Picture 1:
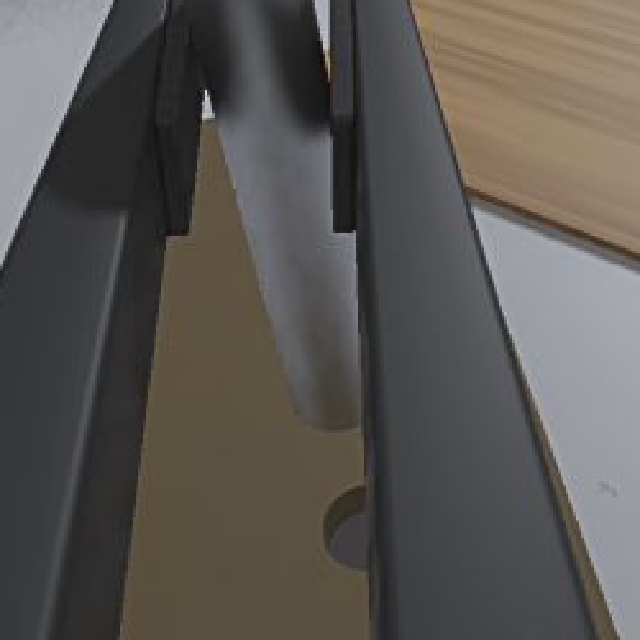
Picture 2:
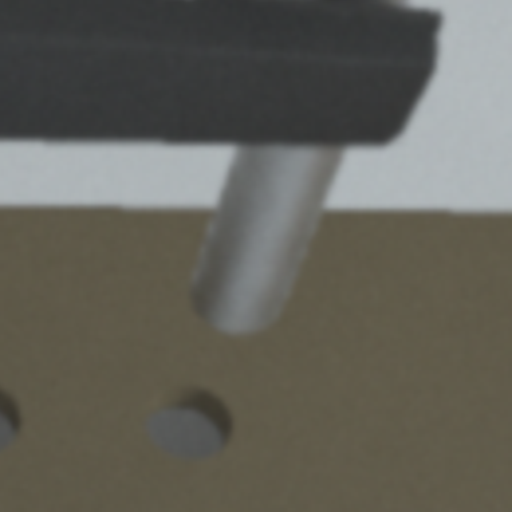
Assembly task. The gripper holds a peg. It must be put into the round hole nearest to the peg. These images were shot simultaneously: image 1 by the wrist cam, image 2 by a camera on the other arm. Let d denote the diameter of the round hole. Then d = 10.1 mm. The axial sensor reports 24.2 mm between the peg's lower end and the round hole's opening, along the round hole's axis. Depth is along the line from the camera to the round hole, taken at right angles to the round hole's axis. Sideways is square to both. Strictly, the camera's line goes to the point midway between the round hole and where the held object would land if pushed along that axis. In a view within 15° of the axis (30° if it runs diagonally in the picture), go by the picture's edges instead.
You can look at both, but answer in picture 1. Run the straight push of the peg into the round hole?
Yes. It's lined up and straight, so push it straight in.
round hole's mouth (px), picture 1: [367, 526]
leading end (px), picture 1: [338, 389]
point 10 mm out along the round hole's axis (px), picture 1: [356, 473]
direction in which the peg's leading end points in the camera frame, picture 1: [0.14, 0.79, 0.60]
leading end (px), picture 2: [236, 295]
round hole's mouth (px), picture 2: [188, 421]
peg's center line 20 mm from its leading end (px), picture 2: [284, 164]
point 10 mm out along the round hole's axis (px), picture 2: [207, 372]
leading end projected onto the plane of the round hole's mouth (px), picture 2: [188, 422]
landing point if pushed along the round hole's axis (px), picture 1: [368, 526]
